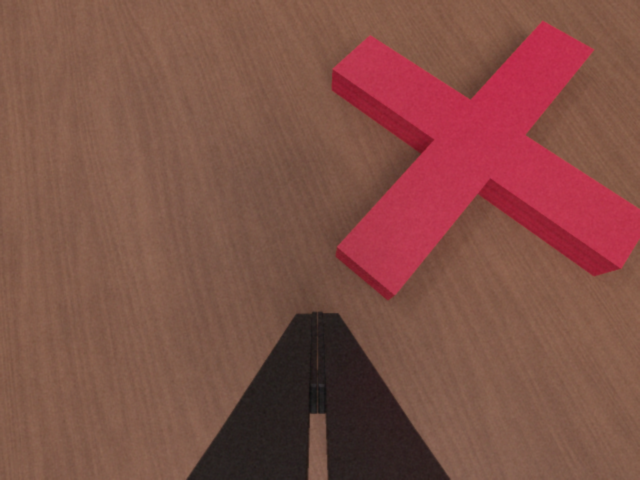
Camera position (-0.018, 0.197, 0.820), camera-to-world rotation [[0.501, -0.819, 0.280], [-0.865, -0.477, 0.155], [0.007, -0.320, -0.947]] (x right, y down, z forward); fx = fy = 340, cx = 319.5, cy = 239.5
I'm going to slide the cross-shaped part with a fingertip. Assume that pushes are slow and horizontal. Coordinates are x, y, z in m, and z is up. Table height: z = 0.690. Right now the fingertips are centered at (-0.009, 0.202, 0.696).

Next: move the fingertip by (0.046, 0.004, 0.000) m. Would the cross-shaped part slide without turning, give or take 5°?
No
